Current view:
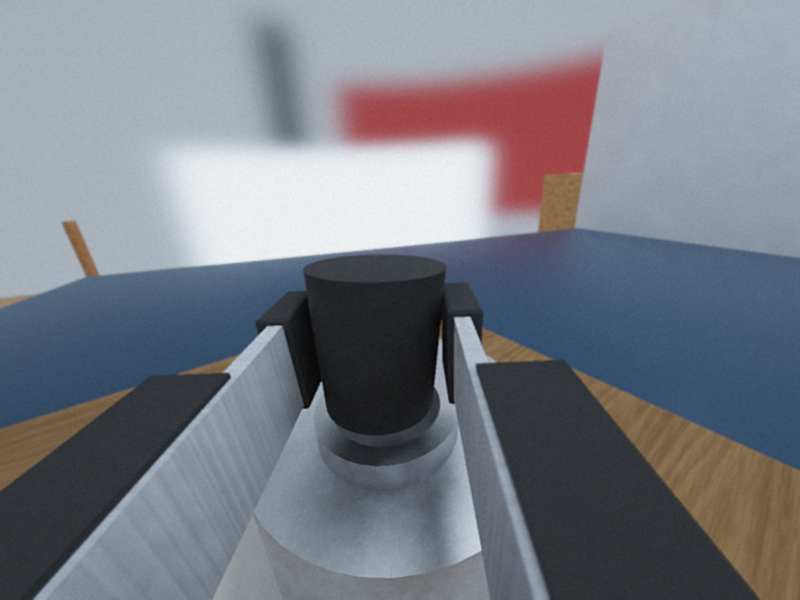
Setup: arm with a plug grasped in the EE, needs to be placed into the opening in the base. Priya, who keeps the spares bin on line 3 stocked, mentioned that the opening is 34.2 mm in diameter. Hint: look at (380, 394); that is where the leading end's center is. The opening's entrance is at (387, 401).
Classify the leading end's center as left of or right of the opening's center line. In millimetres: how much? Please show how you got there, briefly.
Leading end at (380, 394), opening at (387, 401)
Gap along the axis ≈ 6.3 mm
Pushed straight in, it lands at (381, 411)
Its miss has a component of 6.1 px left
Scale that way ≈ 3.2 px/mm
Offset = 6.1 / 3.2 = 1.9 mm
So: 1.9 mm left
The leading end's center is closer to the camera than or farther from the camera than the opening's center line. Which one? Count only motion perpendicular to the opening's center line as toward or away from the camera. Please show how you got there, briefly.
Leading end at (380, 394), opening at (387, 401)
Gap along the axis ≈ 6.3 mm
Pushed straight in, it lands at (381, 411)
Its miss has a component of 9.7 px closer to the camera
Scale that way ≈ 2.28 px/mm
Offset = 9.7 / 2.28 = 4.3 mm
So: closer
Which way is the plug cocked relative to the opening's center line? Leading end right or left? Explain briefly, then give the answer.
Leading end at (380, 394)
30 mm back along its center line: (377, 299)
If it were straight, that would be at (371, 302)
The difference has a component of 5.7 px right
At about 3.8 px/mm, that's 5.7 / 3.8 = 1.5 mm
Its top leans asin(1.5 / 30) = 3° that way, so its leading end points left
So: left
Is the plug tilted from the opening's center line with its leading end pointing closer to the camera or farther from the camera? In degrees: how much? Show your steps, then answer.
Leading end at (380, 394)
30 mm back along its center line: (377, 299)
If it were straight, that would be at (371, 302)
The difference has a component of 2.5 px farther from the camera
At about 1.38 px/mm, that's 2.5 / 1.38 = 1.8 mm
Its top leans asin(1.8 / 30) = 3° that way, so its leading end points closer to the camera
So: 3 degrees closer
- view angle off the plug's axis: 54 degrees
